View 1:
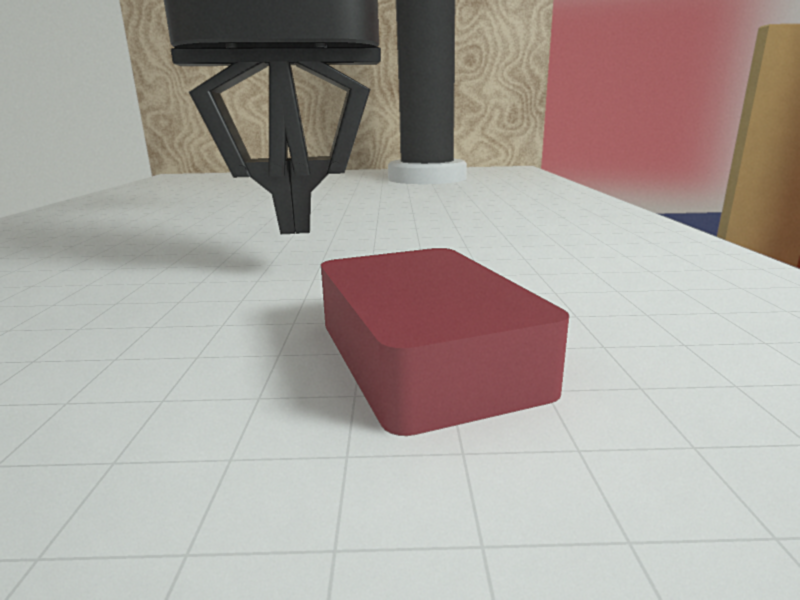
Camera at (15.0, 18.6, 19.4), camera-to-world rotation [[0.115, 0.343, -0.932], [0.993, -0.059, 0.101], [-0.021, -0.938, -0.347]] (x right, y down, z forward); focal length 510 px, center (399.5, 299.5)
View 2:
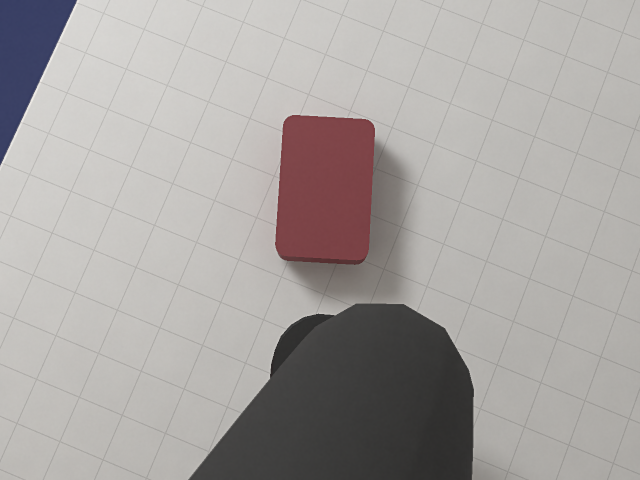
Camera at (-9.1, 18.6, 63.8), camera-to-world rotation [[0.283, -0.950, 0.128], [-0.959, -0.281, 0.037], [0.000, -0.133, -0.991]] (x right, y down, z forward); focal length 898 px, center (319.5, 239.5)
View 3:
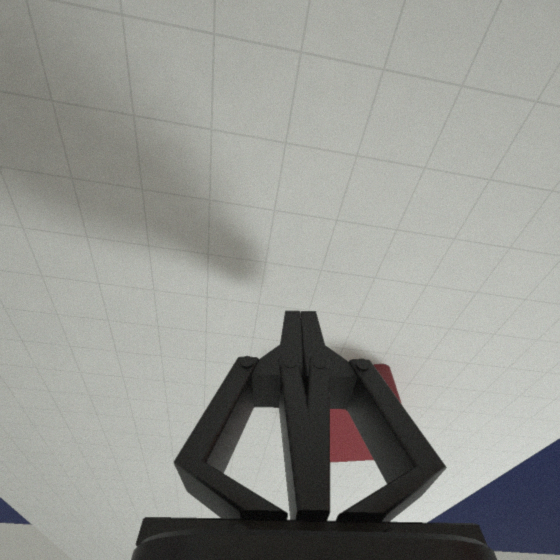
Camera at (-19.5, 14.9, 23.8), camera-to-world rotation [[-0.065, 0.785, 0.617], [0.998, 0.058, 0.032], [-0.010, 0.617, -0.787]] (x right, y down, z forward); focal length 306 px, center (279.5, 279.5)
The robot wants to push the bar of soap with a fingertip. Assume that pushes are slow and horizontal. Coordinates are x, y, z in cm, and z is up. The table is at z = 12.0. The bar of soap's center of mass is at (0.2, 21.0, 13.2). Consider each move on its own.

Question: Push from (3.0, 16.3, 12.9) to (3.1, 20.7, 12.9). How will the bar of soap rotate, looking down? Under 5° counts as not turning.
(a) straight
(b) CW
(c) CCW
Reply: c

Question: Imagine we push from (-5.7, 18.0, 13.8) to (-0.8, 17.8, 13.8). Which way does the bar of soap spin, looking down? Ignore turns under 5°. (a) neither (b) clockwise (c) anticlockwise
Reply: c

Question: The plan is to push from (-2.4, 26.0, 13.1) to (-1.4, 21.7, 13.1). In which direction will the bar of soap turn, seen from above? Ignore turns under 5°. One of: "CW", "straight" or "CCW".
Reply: CCW
